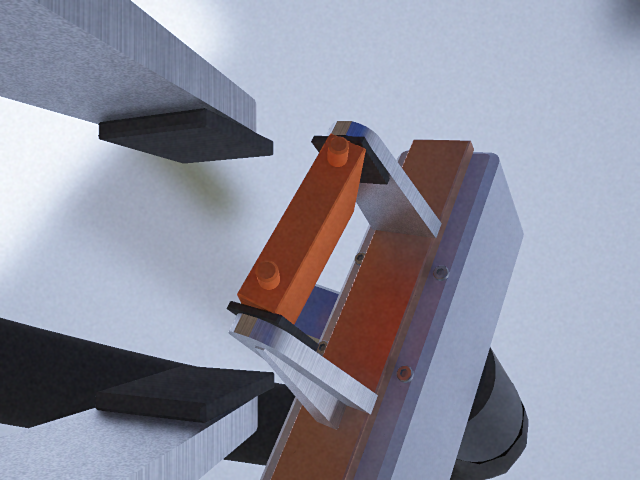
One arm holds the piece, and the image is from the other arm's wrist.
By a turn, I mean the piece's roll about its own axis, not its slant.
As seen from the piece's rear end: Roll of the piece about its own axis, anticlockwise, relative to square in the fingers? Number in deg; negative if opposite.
3.7
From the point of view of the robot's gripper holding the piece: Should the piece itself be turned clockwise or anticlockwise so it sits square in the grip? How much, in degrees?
3.7° clockwise
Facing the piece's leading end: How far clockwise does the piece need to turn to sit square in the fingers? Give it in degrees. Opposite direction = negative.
-3.7
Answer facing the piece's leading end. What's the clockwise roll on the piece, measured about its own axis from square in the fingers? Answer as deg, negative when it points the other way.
3.7
